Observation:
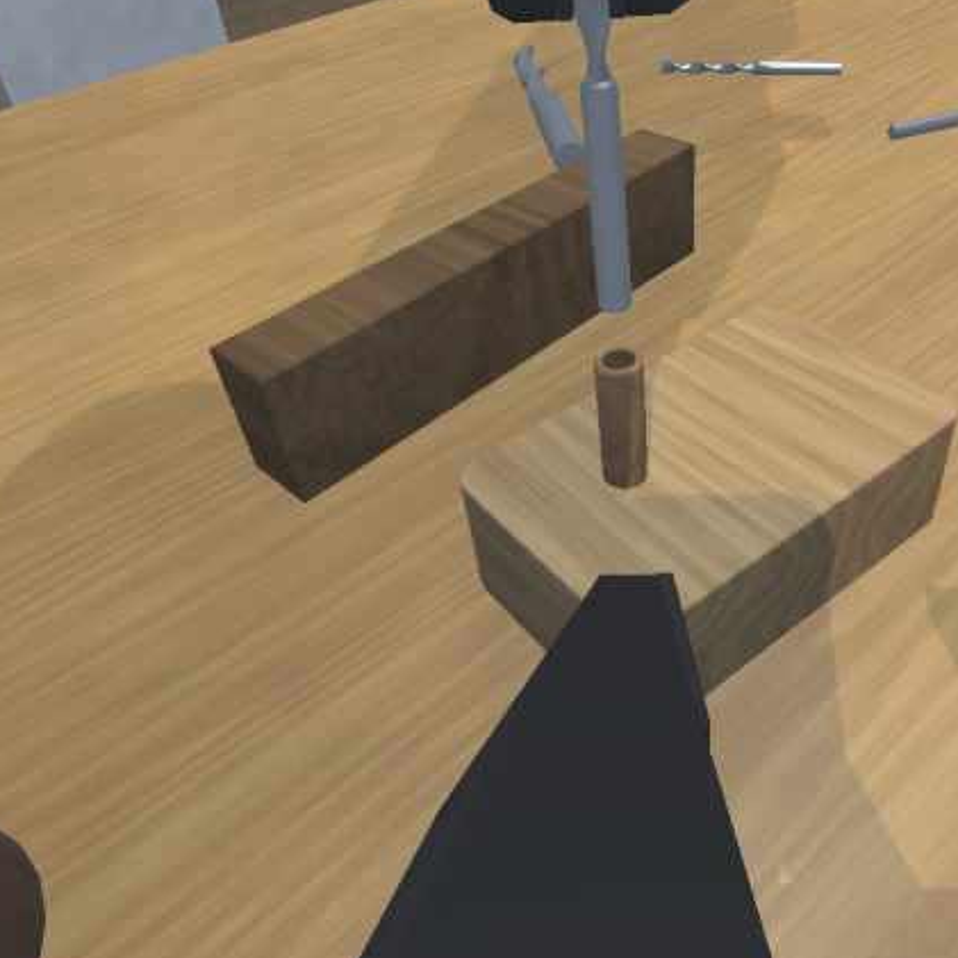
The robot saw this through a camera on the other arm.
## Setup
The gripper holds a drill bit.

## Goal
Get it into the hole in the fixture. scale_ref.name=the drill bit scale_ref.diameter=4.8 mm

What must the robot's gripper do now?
Tilt the drill bit's rear end 7 degrees toward the camera, pivoting on its bottom. Then slide it straight in.
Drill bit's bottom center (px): [615, 307]
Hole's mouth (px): [618, 359]
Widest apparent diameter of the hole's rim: 34 px
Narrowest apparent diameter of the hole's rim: 20 px
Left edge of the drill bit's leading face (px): [602, 308]
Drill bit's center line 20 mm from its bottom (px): [604, 165]
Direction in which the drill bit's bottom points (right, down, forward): [0.09, 0.82, 0.56]
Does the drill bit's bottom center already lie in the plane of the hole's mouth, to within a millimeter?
No
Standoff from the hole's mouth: 8.9 mm
